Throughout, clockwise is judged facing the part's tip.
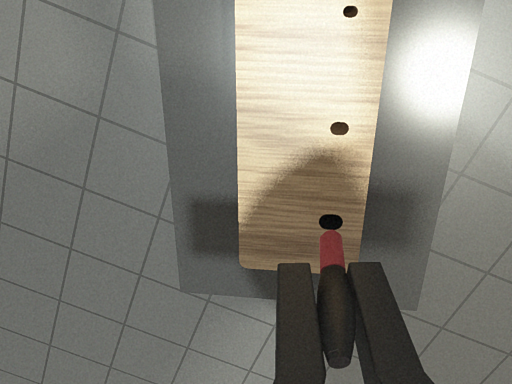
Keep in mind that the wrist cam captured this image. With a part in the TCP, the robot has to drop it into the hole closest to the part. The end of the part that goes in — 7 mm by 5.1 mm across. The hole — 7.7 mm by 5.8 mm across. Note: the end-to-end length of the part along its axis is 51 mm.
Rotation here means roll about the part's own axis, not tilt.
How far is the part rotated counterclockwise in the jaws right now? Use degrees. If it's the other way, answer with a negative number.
-21

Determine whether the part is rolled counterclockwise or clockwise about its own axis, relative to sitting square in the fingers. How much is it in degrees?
21 deg clockwise
